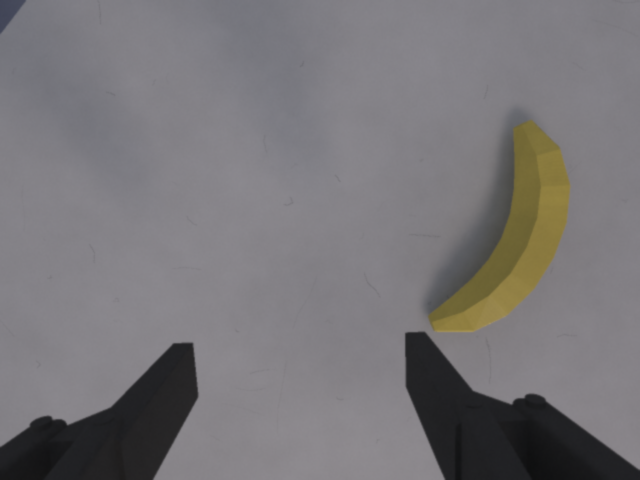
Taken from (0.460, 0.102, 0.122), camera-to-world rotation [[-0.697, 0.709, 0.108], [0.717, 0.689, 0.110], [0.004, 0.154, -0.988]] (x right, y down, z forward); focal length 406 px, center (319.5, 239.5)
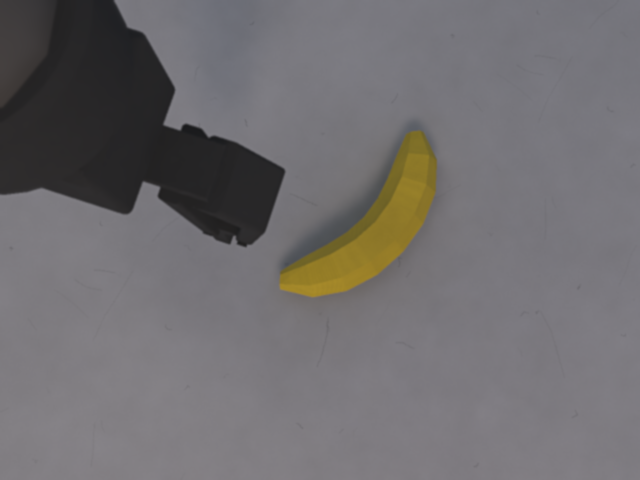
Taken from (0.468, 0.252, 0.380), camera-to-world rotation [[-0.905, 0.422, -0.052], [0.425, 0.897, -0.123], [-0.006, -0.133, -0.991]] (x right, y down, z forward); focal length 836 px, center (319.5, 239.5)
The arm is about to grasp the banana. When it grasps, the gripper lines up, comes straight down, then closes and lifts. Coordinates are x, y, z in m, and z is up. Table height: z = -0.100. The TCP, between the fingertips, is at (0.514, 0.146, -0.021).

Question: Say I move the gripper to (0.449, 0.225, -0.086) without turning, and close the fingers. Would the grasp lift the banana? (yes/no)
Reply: no

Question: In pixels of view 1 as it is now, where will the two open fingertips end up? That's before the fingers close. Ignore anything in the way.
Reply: (424, 327) and (570, 320)

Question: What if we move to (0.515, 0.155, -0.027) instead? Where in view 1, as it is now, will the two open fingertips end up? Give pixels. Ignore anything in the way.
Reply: (217, 380) and (417, 371)

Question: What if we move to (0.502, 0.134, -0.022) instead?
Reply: (194, 327) and (405, 317)

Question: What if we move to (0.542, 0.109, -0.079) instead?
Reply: (139, 307) and (291, 300)

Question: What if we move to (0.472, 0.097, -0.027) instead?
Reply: (178, 196) and (393, 186)
